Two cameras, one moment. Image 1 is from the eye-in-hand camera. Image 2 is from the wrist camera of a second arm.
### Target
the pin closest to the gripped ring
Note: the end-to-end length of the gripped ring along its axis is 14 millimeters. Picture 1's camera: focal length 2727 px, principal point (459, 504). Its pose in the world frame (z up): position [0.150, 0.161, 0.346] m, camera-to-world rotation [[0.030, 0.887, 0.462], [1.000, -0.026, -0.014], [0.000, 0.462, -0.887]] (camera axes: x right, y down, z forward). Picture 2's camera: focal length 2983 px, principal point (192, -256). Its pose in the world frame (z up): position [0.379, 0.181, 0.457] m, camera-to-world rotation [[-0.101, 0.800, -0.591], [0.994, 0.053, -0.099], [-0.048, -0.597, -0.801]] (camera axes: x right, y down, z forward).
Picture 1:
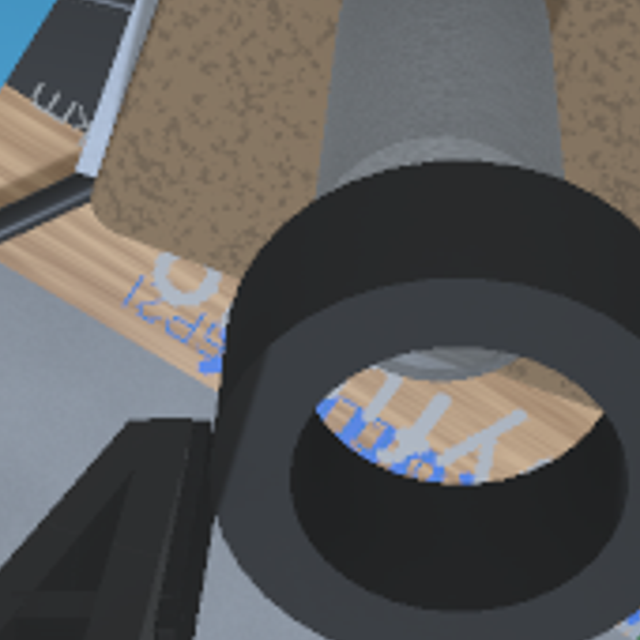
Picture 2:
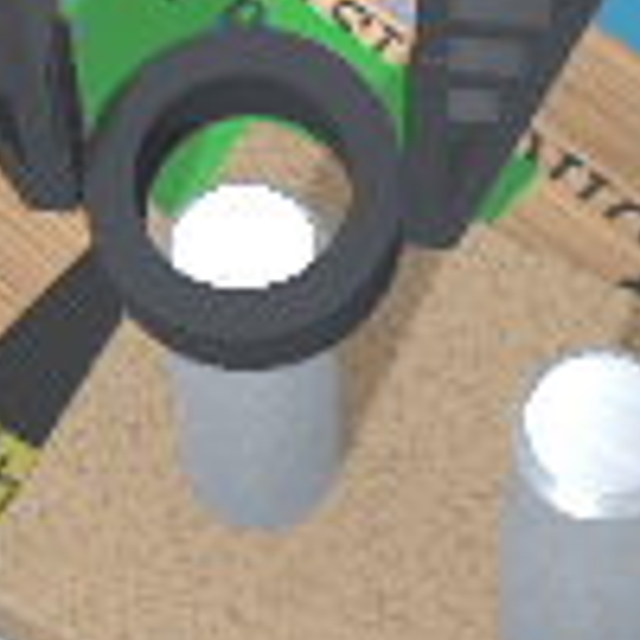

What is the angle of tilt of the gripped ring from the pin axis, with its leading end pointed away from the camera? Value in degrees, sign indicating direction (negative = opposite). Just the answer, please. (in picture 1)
-12

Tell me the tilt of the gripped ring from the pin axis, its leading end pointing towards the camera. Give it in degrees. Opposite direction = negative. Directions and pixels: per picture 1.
12

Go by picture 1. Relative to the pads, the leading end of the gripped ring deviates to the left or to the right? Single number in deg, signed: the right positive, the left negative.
0

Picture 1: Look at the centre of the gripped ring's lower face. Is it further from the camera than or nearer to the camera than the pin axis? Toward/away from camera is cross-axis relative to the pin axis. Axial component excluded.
Further
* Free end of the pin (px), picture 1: (439, 272)
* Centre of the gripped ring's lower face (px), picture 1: (460, 359)
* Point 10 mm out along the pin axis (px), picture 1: (438, 326)
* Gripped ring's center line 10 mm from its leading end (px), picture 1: (459, 445)
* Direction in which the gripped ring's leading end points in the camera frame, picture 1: [0.00, -0.63, 0.78]
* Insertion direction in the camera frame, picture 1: [0.00, -0.46, 0.89]
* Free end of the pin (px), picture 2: (242, 249)
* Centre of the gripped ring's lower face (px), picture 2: (250, 217)
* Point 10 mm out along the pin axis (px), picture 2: (239, 206)
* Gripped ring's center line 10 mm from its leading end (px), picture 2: (244, 190)
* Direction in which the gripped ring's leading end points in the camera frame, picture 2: [0.08, 0.42, 0.90]
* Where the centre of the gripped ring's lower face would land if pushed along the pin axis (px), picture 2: (253, 265)
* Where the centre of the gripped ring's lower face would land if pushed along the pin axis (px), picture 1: (460, 296)
